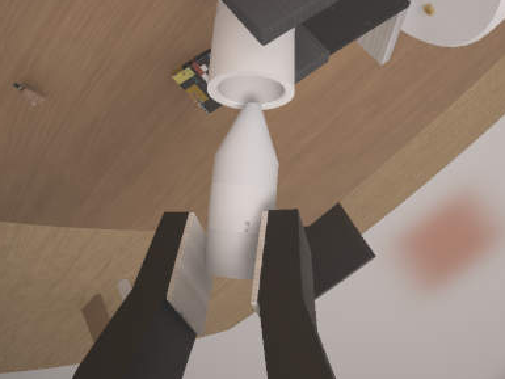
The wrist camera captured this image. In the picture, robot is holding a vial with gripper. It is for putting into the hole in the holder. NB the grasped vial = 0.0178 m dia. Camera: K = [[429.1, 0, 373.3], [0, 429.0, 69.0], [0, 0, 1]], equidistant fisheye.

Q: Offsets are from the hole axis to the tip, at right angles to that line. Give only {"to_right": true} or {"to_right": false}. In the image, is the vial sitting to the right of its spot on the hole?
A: {"to_right": true}
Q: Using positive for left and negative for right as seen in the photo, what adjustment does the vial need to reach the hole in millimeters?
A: +0.8 mm
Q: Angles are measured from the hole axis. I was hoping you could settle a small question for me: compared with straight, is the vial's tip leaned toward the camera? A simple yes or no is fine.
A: Yes
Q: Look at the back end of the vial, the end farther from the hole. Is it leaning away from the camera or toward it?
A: Away
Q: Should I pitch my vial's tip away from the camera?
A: Yes.
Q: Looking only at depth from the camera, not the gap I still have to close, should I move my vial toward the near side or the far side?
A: Toward the near side.
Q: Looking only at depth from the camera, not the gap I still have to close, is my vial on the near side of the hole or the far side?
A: It's on the far side.
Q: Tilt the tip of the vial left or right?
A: Left
